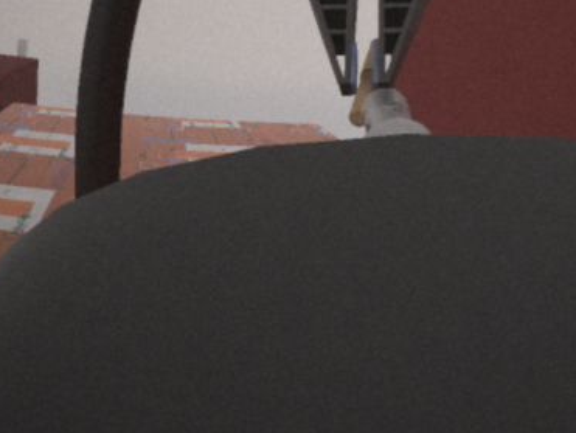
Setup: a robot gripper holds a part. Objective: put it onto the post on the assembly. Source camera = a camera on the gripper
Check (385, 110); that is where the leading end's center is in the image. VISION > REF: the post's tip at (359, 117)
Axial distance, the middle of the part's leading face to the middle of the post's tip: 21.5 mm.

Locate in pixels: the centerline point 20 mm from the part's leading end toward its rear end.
(390, 129)

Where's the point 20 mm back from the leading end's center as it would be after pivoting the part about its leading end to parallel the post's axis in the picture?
(383, 133)

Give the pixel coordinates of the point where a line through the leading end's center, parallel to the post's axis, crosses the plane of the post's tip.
(387, 91)

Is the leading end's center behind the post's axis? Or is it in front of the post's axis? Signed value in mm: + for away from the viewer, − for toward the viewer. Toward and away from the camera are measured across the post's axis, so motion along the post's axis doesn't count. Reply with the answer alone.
-9.8

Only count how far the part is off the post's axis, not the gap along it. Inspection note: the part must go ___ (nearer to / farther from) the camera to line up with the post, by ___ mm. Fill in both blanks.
Farther from, 9.8 mm

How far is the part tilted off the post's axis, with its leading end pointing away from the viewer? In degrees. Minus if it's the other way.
4

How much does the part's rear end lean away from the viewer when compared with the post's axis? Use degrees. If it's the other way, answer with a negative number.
-4

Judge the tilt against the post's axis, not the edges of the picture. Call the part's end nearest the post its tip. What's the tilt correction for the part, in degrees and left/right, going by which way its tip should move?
4° right
